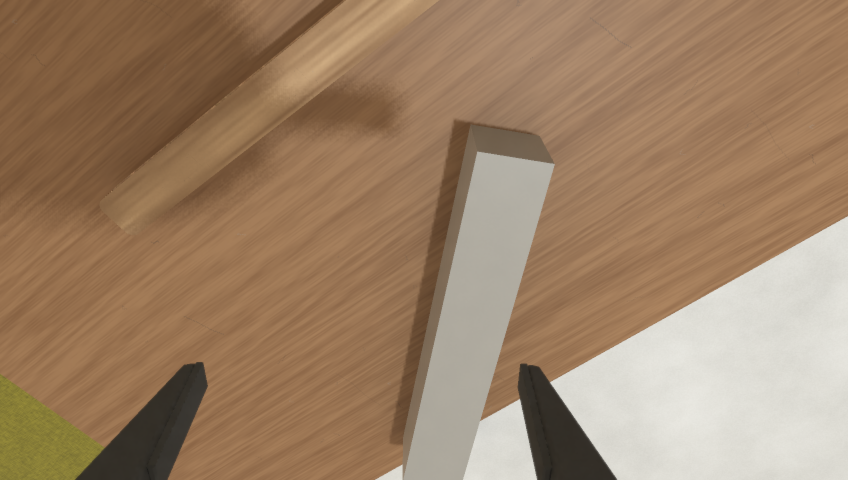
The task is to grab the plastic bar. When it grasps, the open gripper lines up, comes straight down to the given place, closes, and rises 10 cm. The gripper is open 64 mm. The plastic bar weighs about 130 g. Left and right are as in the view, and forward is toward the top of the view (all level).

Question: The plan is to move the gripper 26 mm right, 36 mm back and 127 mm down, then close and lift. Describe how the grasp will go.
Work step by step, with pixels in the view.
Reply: Open fingertips: [375, 236] and [530, 237]
Their height above the table: 11 mm
Way in: clear.
The fingers overlap it by 20 mm from their tips.
Width at the pads: 28 mm
Once gripped, the pads press on it head-on.
Weight: about 130 g
Center of mass: [464, 326], 42 mm horizontally from the middle of where it's gripped
The pads can hold that.
Answer: It's held firmly, and lifts cleanly.
